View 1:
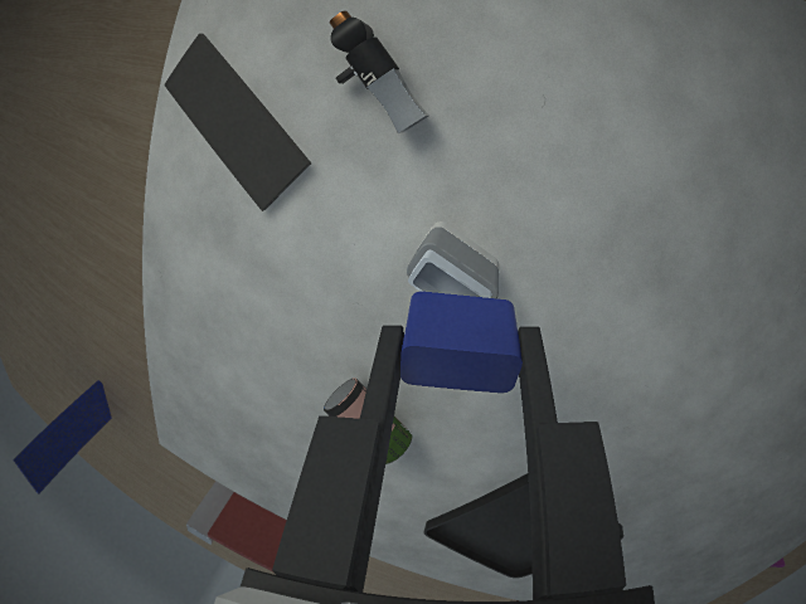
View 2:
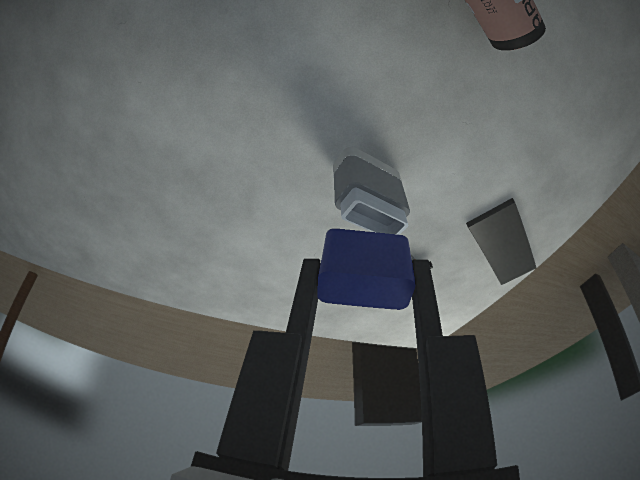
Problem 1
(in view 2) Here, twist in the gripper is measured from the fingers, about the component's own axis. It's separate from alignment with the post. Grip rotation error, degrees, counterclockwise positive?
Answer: -7°
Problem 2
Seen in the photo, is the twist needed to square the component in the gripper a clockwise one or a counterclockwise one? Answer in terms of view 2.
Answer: It's a counterclockwise twist.
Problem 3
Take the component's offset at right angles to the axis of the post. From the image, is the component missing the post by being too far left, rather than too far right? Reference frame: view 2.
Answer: Yes
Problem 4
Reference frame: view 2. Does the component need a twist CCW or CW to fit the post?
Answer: It needs a 28° twist CW.
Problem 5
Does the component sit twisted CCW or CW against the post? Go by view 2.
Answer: It sits twisted 28° CCW.
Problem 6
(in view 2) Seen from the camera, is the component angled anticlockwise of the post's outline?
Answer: Yes
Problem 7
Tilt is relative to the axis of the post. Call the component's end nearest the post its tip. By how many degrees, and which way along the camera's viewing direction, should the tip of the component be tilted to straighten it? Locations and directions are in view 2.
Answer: 11° toward the camera
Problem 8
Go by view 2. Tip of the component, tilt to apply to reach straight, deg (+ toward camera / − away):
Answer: 11°
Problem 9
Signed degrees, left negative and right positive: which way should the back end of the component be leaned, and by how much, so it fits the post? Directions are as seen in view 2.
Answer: +4°
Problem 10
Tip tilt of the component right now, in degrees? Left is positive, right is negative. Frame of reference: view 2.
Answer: -4°
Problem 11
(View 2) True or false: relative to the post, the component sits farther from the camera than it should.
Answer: False
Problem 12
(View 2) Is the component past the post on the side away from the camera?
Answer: No
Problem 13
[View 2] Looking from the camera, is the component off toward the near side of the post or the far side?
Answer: Near side
